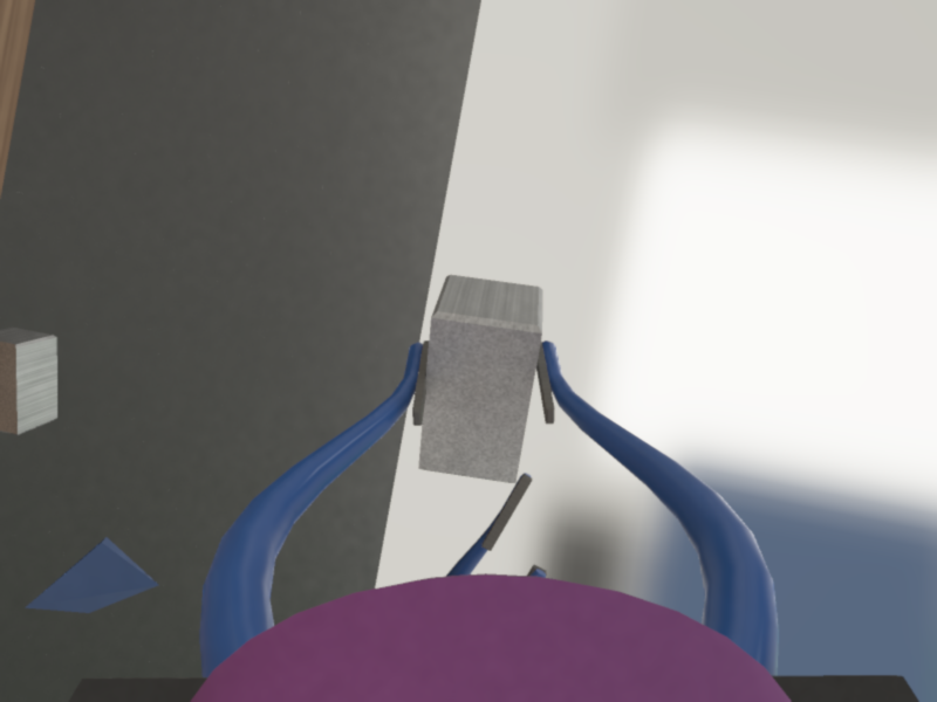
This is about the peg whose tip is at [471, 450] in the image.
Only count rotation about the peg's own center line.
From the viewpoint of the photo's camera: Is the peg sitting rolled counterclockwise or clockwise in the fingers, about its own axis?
clockwise
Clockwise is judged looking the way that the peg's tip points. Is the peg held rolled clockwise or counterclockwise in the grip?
clockwise
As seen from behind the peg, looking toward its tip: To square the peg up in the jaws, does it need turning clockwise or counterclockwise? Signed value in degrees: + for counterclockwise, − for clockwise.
5
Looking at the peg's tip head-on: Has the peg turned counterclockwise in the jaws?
yes
